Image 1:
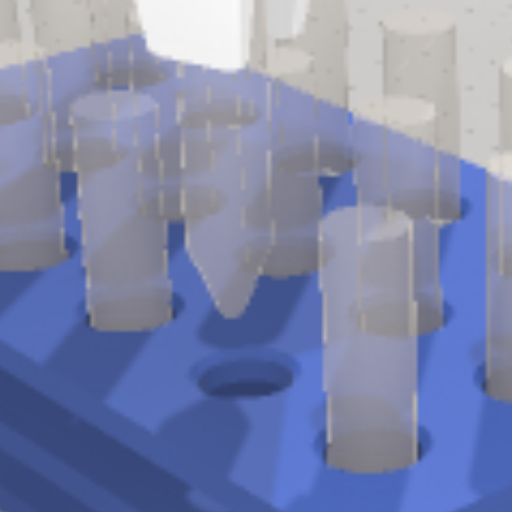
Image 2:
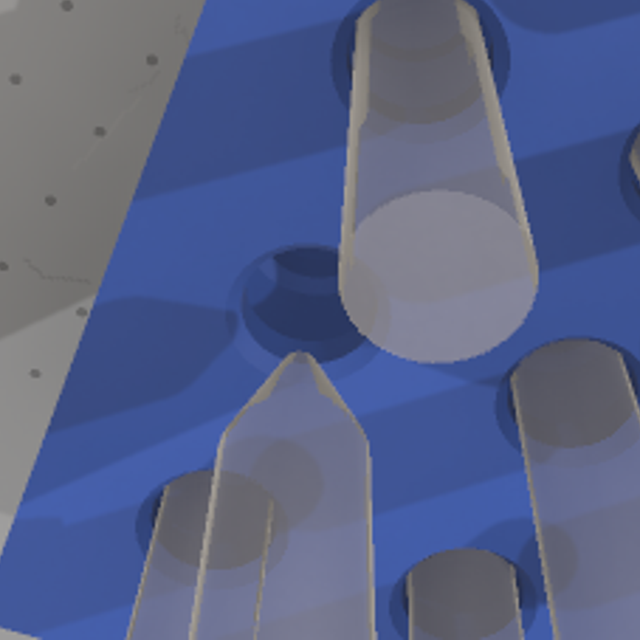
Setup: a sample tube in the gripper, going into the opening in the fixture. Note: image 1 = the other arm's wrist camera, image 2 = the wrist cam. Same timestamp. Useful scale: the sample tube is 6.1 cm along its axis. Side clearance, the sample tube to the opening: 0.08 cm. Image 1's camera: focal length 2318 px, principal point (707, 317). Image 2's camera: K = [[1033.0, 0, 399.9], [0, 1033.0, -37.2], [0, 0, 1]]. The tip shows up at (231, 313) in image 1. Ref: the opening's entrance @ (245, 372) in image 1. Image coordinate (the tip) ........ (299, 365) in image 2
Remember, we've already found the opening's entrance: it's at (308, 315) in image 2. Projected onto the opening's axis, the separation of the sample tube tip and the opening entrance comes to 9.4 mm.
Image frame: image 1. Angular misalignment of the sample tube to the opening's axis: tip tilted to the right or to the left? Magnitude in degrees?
1° left

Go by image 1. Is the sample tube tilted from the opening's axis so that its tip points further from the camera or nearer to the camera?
nearer

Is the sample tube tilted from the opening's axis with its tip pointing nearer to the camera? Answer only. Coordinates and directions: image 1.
yes

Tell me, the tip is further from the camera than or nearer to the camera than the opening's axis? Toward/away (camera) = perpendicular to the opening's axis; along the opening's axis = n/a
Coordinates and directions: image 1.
further

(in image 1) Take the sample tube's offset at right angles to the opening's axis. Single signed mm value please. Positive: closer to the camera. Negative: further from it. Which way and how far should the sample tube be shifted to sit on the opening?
1

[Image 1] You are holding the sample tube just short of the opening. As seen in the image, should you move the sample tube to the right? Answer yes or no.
Yes

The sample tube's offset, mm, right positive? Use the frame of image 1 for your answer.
-1 mm
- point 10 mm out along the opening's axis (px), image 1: (241, 311)
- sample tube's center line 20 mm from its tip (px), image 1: (226, 185)
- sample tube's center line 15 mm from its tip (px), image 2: (291, 495)
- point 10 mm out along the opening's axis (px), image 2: (300, 384)
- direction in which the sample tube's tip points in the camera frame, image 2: [-0.05, -0.30, 0.95]
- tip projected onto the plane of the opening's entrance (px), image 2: (306, 302)
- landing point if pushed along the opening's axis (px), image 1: (235, 370)

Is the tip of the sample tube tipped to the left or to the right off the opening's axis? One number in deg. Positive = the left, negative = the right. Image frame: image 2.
2

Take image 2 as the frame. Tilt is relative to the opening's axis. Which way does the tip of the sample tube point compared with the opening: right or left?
Left
